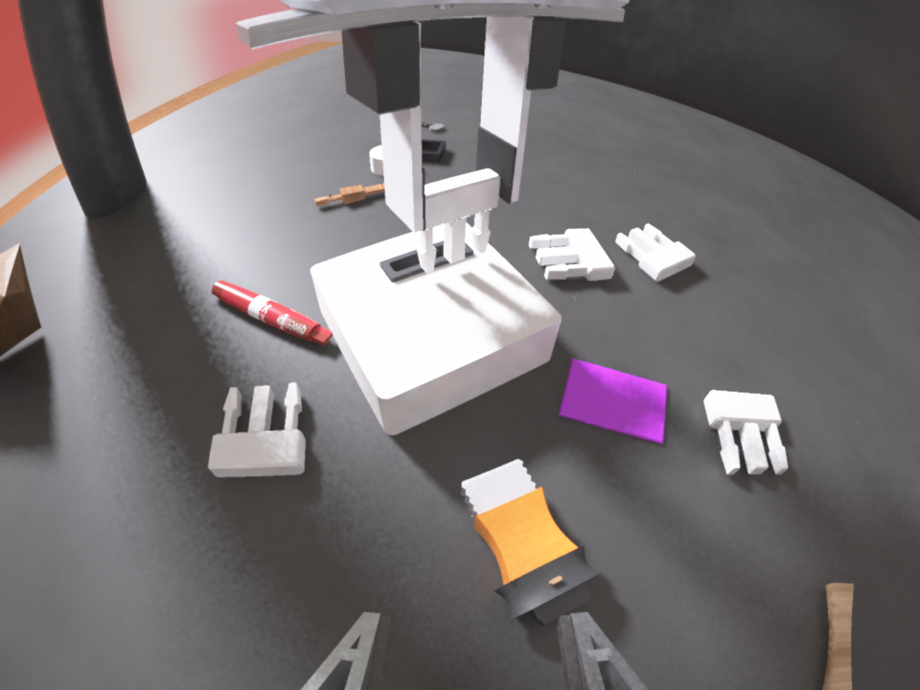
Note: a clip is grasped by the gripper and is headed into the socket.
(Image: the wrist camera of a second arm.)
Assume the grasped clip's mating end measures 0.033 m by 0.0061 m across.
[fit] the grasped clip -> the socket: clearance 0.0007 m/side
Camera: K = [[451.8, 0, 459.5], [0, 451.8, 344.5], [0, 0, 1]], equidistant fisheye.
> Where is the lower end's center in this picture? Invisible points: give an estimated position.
[454, 258]
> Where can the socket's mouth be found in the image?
[427, 255]
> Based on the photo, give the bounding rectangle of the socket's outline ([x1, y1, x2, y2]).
[388, 240, 465, 272]
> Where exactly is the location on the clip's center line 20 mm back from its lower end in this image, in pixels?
[455, 219]
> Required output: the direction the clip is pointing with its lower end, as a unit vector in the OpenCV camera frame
[-0.03, 0.65, 0.76]
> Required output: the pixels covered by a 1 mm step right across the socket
2.3
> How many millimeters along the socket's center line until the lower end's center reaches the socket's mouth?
2.8 mm
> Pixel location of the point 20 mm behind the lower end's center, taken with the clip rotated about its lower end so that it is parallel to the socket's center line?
[455, 219]
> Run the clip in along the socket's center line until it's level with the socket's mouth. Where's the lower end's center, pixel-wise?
[453, 263]
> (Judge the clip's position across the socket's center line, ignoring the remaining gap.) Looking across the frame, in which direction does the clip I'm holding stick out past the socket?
To the right.
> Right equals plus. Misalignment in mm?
11.6 mm
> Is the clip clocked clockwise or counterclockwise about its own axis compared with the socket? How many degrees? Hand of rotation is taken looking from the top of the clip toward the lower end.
2 deg counterclockwise
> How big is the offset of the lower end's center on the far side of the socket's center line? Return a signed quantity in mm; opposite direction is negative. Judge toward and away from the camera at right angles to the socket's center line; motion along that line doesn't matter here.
-5.6
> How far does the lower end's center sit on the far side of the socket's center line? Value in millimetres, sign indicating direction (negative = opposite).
-5.6
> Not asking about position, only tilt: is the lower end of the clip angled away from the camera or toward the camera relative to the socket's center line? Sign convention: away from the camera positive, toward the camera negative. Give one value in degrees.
0
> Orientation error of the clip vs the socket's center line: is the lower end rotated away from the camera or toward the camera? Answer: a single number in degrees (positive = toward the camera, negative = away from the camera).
0
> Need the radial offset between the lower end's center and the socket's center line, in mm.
12.9
